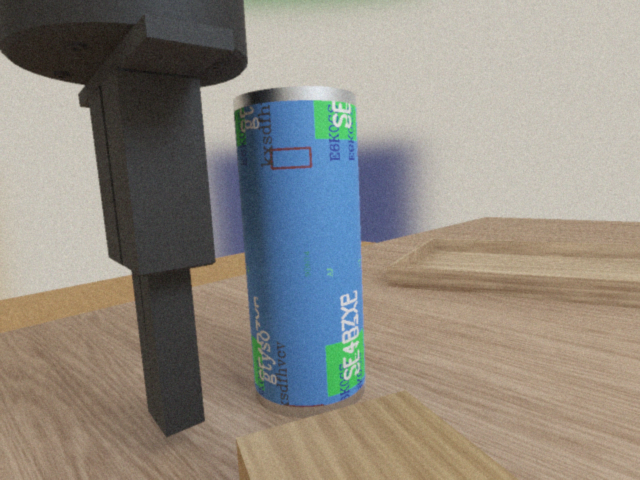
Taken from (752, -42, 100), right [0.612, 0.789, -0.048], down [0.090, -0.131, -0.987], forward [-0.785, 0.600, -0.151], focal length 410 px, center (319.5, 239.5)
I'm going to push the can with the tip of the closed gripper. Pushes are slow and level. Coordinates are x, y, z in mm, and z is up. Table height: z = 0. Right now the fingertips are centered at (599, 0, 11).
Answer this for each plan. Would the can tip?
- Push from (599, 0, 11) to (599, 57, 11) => No.
